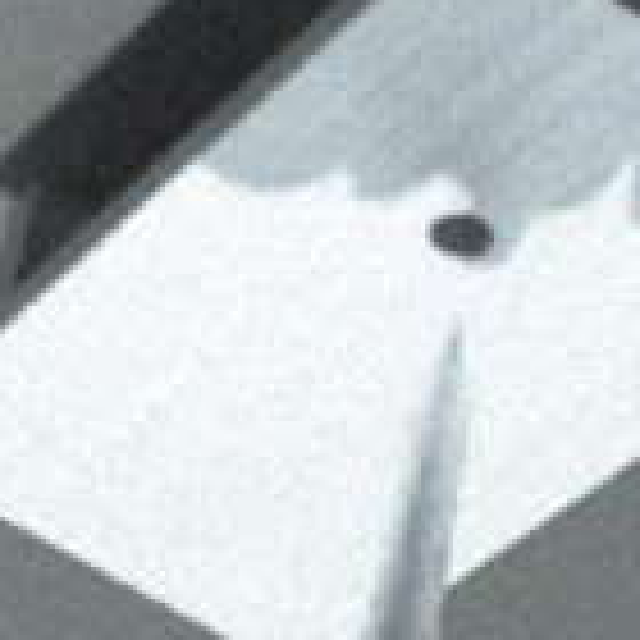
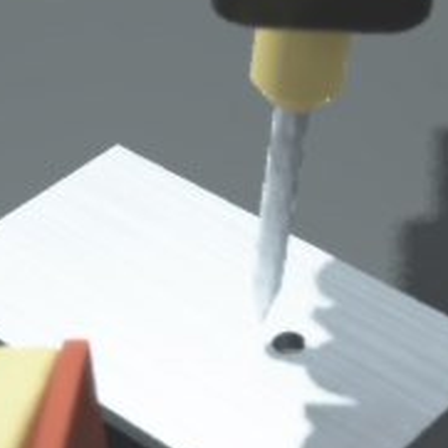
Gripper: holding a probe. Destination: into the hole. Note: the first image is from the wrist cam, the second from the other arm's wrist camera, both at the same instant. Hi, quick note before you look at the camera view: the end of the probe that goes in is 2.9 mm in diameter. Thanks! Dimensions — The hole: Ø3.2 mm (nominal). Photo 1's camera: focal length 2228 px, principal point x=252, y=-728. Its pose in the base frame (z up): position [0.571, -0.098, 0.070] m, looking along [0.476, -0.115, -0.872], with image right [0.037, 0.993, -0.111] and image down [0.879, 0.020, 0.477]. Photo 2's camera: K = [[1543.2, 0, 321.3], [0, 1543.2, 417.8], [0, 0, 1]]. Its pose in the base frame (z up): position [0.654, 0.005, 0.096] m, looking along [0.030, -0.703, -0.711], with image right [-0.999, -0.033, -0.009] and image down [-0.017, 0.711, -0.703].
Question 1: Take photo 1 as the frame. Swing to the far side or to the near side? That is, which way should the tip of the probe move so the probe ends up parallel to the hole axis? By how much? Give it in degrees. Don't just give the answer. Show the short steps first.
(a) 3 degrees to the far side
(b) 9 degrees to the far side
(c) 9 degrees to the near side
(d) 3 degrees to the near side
If it were straight, the probe would be seen about 54° from end-on
It's seen about 45° from end-on
Its back end leans 54 - 45 = 9° to the near side, so its tip points to the far side
So: c

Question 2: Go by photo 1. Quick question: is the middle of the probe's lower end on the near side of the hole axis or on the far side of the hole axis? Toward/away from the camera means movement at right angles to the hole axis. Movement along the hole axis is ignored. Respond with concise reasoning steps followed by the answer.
Photo 1: tip at x=458, y=315, hole at x=460, y=236
Photo 2: tip at x=260, y=323, hole at x=288, y=342
Let g be the gap along the axis, d the offset away from photo 1's camera, and s the offset to the right in photo 1
s ≈ 0.0 mm
In photo 1 it looks 3.4 mm out along the axis: 0.79 g + 0.62 d = 3.4
In photo 2 it looks -2.5 mm across the axis (right is positive): -1.0 d - 0.09 s = -2.5
Solving: g = 2.3 mm, d = 2.5 mm
So: Far side

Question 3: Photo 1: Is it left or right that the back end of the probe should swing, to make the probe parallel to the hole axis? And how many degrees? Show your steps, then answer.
Tip at x=458, y=315
10 mm back along its center line: x=425, y=495
If it were straight, that would be at x=451, y=523
The difference has a component of 27.6 px left
At about 23.71 px/mm, that's 27.6 / 23.71 = 1.2 mm
Its back end leans asin(1.2 / 10) = 7° that way, so its tip points right
So: Right, 7 degrees
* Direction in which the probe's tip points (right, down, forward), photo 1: [0.23, -0.33, 0.91]
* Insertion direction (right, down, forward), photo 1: [0.11, -0.48, 0.87]
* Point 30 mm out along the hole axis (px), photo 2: x=279, y=59
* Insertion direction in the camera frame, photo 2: [0.01, 0.70, 0.71]
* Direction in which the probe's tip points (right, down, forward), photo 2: [-0.15, 0.77, 0.62]
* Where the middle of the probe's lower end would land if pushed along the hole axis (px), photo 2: x=261, y=342
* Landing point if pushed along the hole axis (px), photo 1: x=460, y=271

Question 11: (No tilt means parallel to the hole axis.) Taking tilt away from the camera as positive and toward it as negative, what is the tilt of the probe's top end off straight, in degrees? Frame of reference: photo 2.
+6°

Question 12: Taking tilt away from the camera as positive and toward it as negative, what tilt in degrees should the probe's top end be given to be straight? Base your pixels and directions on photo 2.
-6°
